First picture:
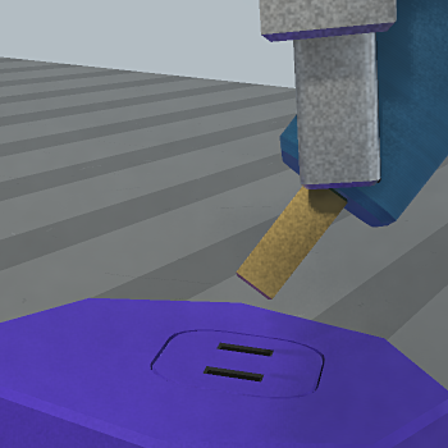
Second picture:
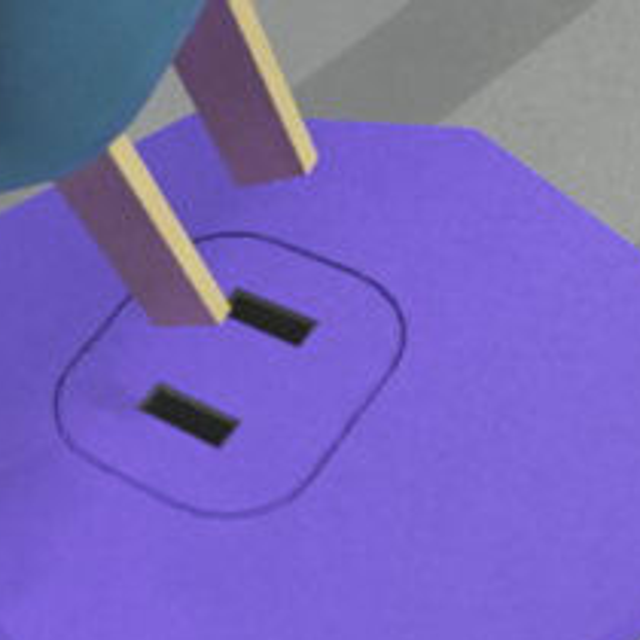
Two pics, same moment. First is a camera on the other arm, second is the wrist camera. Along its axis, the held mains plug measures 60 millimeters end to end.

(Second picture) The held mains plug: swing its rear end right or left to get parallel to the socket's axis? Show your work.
Tip at (235, 249)
10 mm back along its center line: (170, 133)
If it were straight, that would be at (259, 109)
The difference has a component of 85.4 px left
At about 15.6 px/mm, that's 85.4 / 15.6 = 5.5 mm
Its rear end leans asin(5.5 / 10) = 33° that way, so its tip points right
Answer: Right
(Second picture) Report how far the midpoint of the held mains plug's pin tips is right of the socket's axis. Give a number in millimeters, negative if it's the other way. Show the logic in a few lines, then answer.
Tip at (235, 249), socket at (228, 364)
Gap along the axis ≈ 11.4 mm
Pushed straight in, it lands at (216, 365)
Its miss has a component of 11.5 px left
Scale that way ≈ 11.72 px/mm
Offset = 11.5 / 11.72 = 1.0 mm
Answer: -1.0
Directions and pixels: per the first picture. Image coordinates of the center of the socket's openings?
(239, 361)
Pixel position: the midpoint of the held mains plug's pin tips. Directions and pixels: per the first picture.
(254, 287)
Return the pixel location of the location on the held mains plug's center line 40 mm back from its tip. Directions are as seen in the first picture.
(429, 61)
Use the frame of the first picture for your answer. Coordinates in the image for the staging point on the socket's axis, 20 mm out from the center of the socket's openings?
(254, 229)
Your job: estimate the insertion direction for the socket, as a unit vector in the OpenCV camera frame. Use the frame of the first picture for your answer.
[-0.06, 0.96, 0.29]
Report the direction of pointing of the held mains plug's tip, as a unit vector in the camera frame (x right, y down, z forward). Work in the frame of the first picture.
[-0.59, 0.79, 0.16]
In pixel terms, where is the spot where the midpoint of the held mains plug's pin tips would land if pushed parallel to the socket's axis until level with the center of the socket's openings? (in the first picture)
(245, 361)
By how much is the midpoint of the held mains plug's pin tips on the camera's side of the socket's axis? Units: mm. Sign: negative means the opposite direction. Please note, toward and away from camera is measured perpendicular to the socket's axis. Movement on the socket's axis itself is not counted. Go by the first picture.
-0.5
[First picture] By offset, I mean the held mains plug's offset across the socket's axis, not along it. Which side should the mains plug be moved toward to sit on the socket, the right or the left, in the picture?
left
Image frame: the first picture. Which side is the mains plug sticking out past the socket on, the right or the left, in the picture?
right
